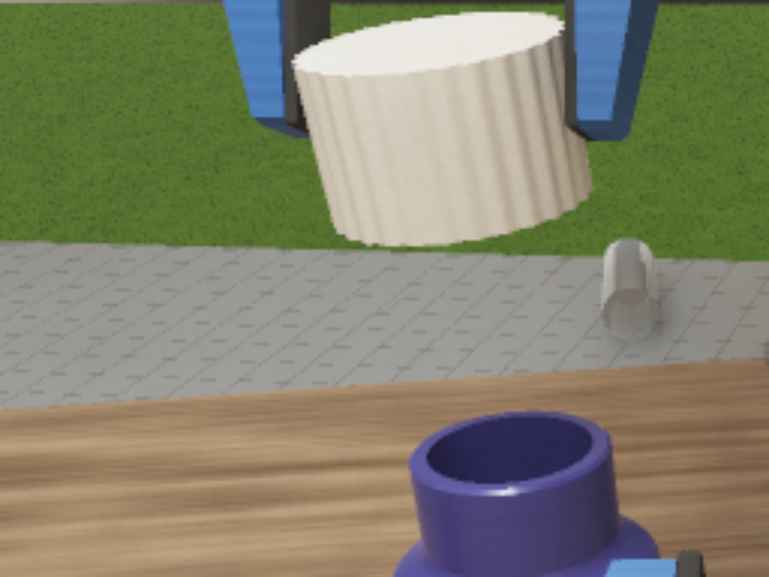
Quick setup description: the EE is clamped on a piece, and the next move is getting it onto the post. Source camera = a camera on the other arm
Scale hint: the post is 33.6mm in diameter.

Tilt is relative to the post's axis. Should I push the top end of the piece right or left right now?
Right
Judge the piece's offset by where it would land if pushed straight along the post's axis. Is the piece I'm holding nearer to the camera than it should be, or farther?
It's nearer than it should be.
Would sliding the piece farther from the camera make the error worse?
No
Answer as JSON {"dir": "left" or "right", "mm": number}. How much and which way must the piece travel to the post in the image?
{"dir": "right", "mm": 1.8}
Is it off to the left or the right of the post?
left
